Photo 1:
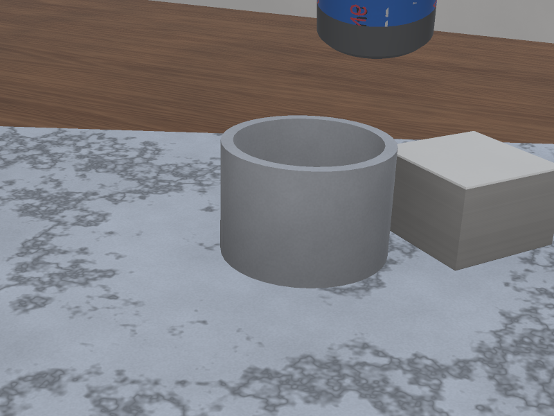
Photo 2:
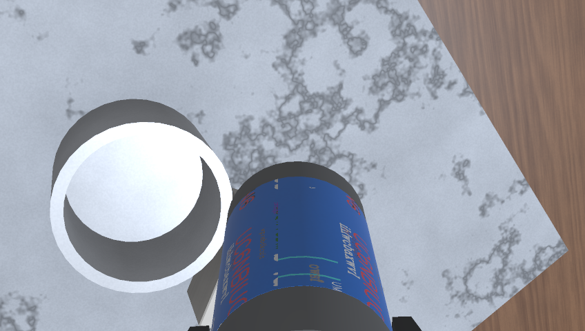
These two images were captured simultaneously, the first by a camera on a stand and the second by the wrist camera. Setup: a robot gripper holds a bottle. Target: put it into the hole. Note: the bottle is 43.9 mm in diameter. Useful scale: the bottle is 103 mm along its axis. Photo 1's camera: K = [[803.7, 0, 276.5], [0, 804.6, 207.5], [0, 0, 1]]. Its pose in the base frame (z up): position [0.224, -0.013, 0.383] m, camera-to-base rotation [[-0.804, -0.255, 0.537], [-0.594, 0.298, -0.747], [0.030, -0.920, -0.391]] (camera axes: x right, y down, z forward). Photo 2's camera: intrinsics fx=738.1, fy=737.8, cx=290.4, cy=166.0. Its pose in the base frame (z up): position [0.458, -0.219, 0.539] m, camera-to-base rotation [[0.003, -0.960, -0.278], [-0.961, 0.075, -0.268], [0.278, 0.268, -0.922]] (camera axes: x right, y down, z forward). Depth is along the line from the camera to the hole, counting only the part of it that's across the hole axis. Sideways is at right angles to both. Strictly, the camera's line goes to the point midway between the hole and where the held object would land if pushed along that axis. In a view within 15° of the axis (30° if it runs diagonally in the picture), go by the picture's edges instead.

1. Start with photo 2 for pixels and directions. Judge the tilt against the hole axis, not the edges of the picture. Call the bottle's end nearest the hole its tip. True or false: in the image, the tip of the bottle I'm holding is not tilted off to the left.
True
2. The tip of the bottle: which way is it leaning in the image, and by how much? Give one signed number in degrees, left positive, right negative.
-17°
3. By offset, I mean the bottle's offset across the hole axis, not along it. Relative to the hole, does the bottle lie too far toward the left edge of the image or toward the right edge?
It lies too far toward the right edge.
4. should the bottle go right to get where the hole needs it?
no
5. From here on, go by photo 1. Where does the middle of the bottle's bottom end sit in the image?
(374, 33)
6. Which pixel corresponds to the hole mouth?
(309, 140)
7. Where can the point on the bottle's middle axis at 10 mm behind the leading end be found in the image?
(375, 8)
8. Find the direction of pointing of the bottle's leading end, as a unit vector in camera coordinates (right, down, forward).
[0.03, 0.77, 0.63]
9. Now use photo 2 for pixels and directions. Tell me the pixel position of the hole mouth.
(144, 210)
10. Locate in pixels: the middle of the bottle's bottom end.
(295, 222)
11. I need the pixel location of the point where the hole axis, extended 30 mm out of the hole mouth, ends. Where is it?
(153, 241)
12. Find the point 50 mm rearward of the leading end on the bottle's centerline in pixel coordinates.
(300, 311)
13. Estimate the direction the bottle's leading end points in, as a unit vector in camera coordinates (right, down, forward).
[-0.02, -0.39, 0.92]
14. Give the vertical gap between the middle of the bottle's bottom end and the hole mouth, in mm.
31 mm
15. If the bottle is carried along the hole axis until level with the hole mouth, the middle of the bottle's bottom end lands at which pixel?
(271, 192)
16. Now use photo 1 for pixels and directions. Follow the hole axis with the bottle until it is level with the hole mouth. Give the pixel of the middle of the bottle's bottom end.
(368, 112)
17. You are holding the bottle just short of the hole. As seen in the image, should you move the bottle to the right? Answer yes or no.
No
